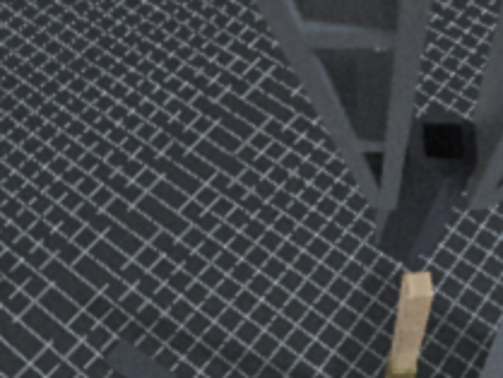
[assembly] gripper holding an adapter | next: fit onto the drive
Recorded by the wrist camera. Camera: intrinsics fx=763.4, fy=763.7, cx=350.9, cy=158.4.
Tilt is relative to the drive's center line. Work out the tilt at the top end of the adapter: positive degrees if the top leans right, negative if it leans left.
+6°

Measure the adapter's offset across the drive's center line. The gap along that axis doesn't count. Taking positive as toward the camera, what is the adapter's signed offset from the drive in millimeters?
+2.2 mm

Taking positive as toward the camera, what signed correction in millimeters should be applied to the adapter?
-2.2 mm

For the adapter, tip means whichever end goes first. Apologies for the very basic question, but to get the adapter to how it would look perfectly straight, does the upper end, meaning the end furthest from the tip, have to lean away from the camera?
Yes

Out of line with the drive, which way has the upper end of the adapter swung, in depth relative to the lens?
Toward the lens
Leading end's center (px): (402, 234)
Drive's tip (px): (418, 283)
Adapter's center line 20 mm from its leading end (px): (420, 193)
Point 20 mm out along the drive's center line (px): (426, 246)
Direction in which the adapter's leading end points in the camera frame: [-0.10, 0.47, 0.88]
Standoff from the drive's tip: 28.1 mm
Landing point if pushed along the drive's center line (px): (395, 287)
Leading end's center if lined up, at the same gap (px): (429, 229)
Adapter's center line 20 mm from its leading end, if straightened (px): (409, 185)
